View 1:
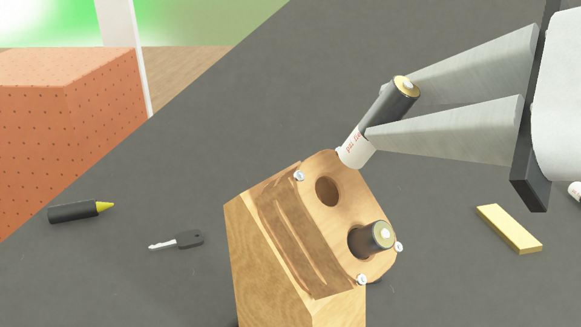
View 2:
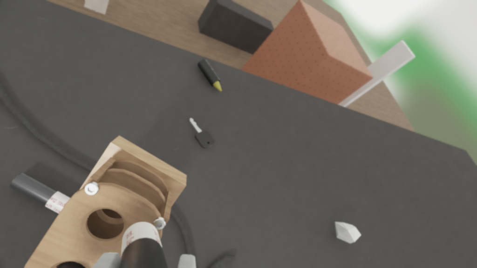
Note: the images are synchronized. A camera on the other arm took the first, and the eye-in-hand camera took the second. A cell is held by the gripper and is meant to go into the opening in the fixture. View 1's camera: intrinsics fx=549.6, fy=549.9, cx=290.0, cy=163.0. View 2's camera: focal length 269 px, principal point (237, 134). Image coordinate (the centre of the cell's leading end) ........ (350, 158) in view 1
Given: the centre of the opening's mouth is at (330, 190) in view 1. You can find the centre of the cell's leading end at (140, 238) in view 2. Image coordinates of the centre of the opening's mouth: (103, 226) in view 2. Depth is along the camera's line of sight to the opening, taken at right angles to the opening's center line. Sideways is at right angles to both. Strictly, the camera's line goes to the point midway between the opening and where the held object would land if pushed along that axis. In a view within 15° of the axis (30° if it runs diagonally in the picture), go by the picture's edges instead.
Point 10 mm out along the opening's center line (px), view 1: (342, 183)
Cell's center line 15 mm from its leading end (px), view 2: (142, 252)
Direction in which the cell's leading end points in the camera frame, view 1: [-0.42, 0.62, 0.66]
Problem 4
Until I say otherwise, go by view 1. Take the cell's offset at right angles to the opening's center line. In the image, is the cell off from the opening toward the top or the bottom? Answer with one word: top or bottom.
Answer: top
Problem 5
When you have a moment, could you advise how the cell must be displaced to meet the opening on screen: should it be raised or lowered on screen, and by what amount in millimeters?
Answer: Lowered, 8.6 mm
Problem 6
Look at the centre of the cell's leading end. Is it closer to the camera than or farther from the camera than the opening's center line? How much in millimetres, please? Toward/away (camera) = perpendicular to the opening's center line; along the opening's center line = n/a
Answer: 14.6 mm farther
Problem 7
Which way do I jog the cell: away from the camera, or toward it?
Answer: toward
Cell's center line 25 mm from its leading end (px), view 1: (376, 124)
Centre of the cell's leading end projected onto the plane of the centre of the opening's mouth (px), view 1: (339, 164)
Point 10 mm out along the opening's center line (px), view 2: (96, 240)
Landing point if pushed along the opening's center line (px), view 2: (144, 227)
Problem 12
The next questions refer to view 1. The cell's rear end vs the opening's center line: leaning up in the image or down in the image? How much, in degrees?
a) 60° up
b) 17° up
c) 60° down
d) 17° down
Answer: b
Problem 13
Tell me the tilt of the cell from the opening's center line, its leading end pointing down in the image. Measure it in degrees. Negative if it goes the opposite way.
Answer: +17
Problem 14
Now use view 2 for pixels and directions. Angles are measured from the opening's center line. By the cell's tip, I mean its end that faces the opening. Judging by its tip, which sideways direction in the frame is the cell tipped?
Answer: Left
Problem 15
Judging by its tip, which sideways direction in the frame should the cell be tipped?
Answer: Right
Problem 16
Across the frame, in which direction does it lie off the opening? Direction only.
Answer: right
